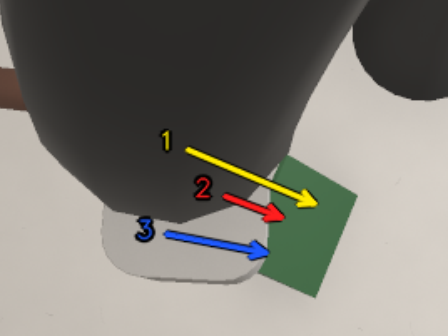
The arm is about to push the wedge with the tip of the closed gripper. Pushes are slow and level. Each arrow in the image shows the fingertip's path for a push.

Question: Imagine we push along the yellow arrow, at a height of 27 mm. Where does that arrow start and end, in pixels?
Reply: From (188, 149) to (313, 203)

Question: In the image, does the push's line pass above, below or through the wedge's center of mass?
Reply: Above it

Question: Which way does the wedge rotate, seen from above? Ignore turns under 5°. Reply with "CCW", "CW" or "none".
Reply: CW
